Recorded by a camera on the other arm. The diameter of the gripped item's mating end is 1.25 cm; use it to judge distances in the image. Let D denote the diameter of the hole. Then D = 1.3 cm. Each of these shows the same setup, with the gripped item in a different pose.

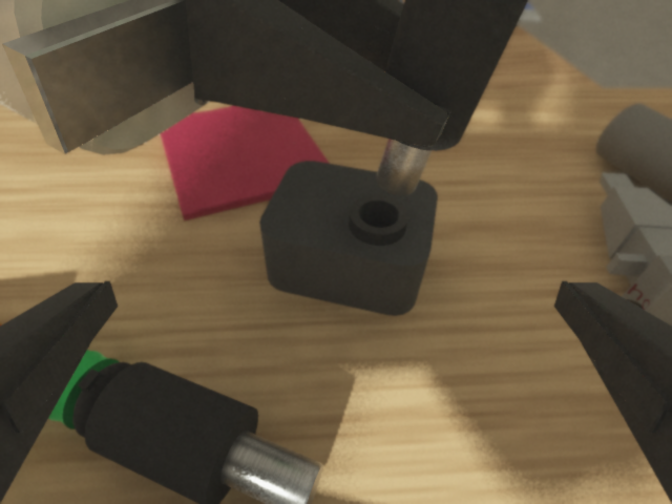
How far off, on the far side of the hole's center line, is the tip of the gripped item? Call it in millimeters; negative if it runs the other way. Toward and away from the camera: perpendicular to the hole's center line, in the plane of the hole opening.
+1
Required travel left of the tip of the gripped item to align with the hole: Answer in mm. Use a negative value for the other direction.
+4
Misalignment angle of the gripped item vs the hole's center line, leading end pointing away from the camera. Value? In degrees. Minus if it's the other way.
+2.0
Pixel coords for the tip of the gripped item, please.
(395, 181)
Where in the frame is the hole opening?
(379, 213)
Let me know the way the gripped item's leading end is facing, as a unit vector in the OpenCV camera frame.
[-0.17, 0.62, 0.77]

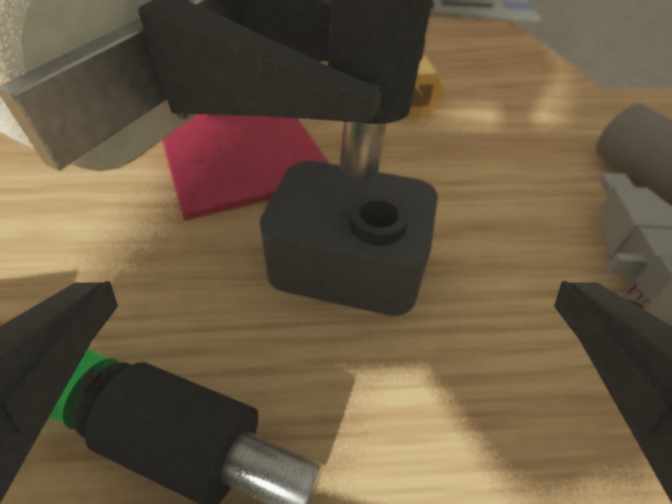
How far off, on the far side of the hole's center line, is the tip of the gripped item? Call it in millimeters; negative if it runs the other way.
+7
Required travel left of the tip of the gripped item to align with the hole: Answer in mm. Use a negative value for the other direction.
-8
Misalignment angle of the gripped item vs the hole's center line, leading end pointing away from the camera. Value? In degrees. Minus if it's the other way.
-4.7
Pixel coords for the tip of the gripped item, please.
(359, 169)
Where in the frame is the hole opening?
(379, 213)
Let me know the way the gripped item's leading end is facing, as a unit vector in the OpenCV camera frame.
[-0.08, 0.73, 0.68]

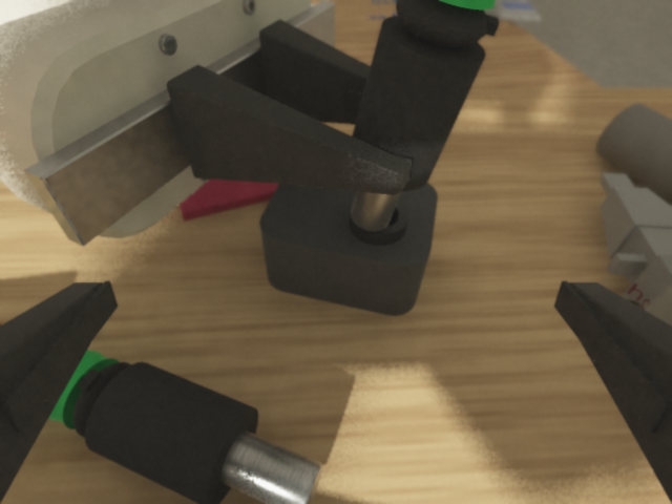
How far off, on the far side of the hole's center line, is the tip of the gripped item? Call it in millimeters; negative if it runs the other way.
-4
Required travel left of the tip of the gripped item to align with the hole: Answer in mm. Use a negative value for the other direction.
-3
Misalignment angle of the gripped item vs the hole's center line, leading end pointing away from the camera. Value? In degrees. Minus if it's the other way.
-1.6
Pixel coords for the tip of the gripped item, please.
(369, 217)
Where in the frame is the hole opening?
(379, 213)
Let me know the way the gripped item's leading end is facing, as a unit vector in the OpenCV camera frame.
[-0.20, 0.66, 0.72]

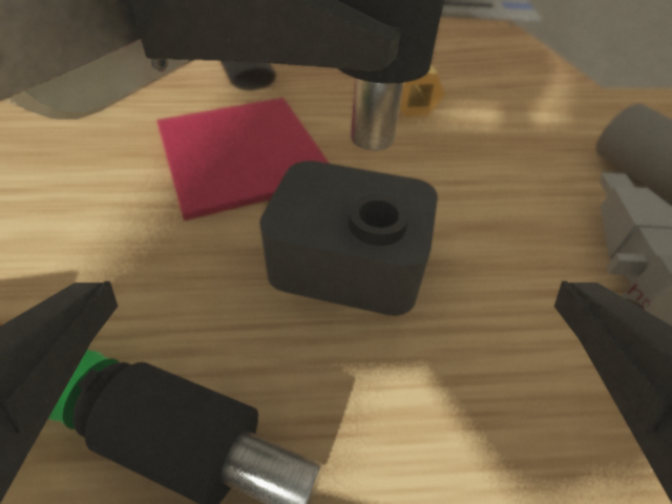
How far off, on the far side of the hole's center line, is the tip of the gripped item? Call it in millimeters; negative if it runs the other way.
+2
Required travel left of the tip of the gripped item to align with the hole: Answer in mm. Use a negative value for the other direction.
-5
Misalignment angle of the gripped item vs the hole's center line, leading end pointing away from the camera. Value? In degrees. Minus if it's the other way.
-1.6
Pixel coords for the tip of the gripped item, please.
(372, 138)
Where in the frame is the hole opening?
(379, 213)
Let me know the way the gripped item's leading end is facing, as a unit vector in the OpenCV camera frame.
[-0.04, 0.69, 0.72]

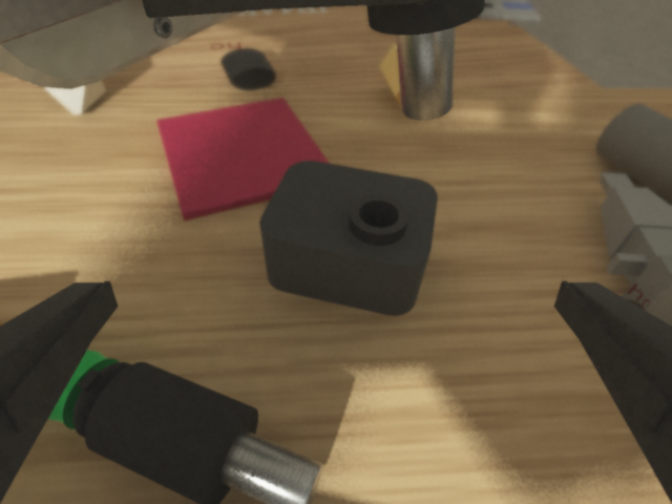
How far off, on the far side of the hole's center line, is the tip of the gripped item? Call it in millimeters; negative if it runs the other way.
-3
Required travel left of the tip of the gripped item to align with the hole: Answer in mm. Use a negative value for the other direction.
+8
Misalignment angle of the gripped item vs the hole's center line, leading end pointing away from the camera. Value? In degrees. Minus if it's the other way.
-0.7
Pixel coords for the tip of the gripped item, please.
(426, 108)
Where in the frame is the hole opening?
(379, 213)
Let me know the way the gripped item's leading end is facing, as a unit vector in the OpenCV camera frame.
[0.17, 0.70, 0.69]

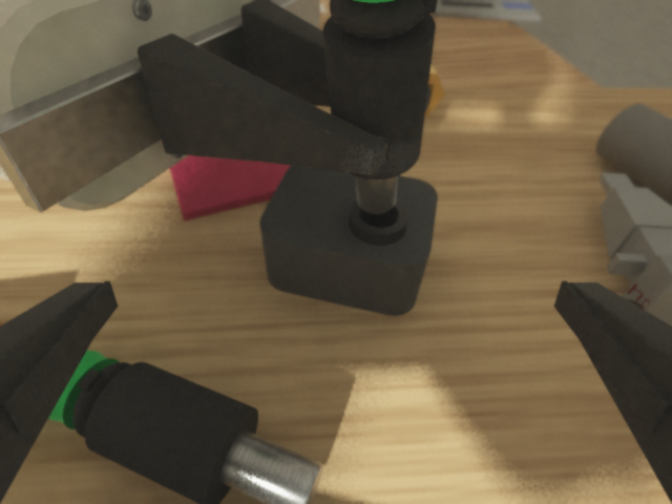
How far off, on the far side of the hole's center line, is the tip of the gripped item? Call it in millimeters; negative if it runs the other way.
+2
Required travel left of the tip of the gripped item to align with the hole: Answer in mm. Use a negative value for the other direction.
-1
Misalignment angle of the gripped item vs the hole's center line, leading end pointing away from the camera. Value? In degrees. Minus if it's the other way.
+8.5
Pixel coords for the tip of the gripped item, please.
(376, 199)
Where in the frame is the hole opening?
(379, 213)
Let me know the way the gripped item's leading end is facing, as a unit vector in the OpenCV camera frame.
[0.07, 0.57, 0.82]

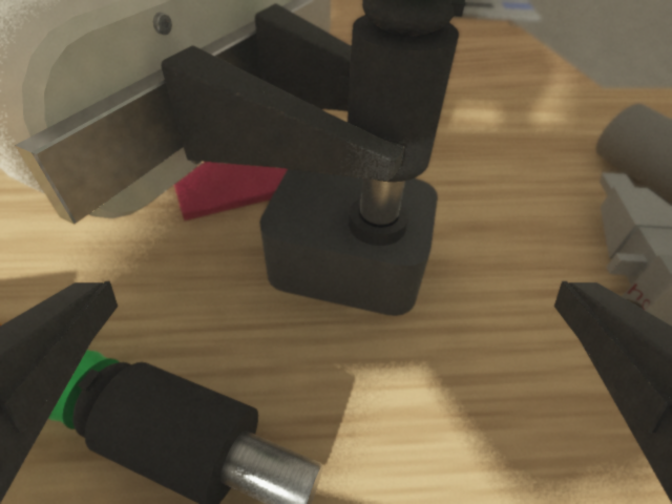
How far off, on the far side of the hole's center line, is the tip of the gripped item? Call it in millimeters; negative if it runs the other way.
0
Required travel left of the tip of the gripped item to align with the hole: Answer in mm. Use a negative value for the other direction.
0
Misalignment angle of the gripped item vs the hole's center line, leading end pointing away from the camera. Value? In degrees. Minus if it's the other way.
0.0
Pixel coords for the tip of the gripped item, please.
(379, 211)
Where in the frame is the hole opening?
(379, 213)
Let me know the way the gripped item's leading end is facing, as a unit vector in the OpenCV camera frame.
[-0.03, 0.68, 0.74]

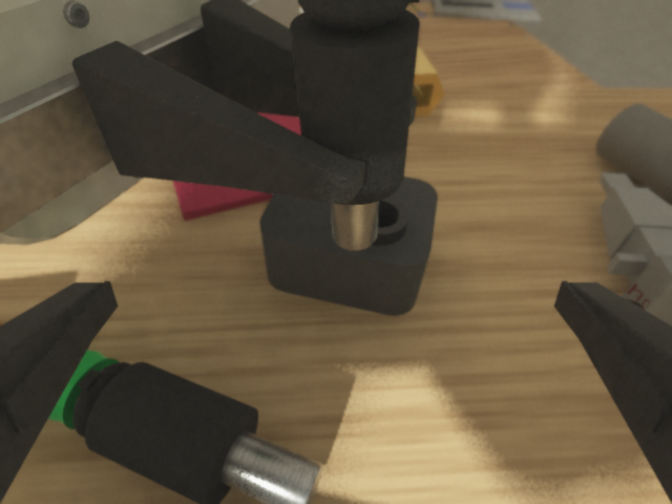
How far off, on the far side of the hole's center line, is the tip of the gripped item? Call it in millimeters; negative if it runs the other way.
-19
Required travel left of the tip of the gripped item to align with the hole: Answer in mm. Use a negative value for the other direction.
-6
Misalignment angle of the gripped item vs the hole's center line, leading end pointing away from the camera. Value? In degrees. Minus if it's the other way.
-0.3
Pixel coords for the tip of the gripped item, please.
(354, 235)
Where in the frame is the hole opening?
(379, 213)
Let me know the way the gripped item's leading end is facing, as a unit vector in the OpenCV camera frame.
[0.03, 0.69, 0.73]
